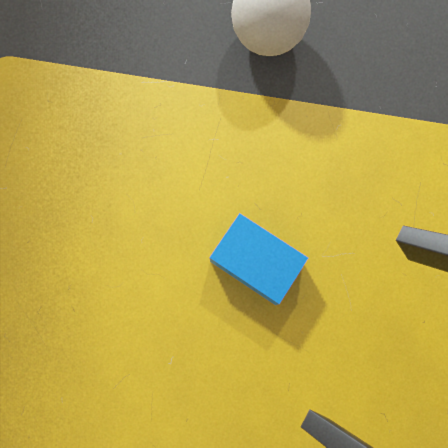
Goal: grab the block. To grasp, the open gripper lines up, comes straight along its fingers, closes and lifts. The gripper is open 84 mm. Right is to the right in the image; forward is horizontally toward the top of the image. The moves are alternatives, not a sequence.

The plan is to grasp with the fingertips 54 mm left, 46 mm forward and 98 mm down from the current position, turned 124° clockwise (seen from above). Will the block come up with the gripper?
No.

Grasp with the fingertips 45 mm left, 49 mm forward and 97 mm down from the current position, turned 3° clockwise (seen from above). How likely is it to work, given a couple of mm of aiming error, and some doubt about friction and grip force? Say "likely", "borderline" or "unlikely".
likely

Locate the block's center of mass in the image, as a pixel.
(257, 259)

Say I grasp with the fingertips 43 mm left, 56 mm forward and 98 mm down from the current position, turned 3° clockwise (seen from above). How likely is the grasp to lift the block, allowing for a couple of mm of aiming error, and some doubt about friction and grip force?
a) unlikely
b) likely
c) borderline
b

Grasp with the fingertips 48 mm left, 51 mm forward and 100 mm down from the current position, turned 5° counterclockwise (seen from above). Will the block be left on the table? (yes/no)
no

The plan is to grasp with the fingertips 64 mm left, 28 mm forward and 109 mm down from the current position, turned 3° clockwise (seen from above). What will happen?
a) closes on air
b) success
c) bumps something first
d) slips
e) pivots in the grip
c

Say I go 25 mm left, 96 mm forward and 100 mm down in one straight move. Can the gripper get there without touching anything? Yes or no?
No

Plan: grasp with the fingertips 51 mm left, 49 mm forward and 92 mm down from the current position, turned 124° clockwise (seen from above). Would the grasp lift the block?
No.

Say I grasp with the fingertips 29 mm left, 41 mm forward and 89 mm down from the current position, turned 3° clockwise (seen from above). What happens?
It's held firmly, and lifts cleanly.

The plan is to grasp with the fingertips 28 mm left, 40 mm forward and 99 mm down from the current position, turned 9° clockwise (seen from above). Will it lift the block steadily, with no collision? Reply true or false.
true

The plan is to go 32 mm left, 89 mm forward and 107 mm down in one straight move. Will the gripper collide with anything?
Yes

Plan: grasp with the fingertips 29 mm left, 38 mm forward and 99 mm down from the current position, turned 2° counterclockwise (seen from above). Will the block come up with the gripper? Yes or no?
Yes

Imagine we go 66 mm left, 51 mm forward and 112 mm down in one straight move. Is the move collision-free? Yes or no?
No
